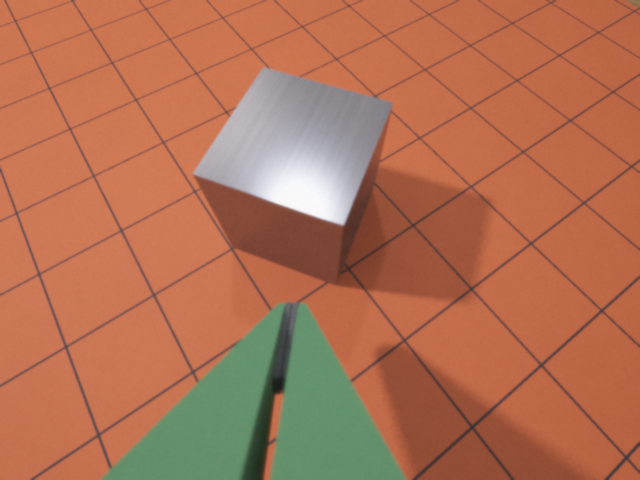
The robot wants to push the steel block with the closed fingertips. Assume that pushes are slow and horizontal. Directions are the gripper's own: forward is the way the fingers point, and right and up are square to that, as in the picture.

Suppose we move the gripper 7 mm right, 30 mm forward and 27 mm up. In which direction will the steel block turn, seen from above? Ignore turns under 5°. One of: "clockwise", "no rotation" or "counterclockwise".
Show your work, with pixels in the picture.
The push goes from [292, 309] to [316, 205].
In the picture, it goes mostly up.
The center of mass is at [302, 184]. Projected to the push's height, it's at [301, 171].
The push's line passes right of the center of mass.
Pushing up, right of the center of mass, turns it counterclockwise.
Answer: counterclockwise

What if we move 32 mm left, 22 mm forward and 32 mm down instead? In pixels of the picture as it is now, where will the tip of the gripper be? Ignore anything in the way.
[223, 343]

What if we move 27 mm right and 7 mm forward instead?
[371, 298]

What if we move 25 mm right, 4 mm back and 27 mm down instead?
[363, 380]

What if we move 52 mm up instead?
[288, 150]
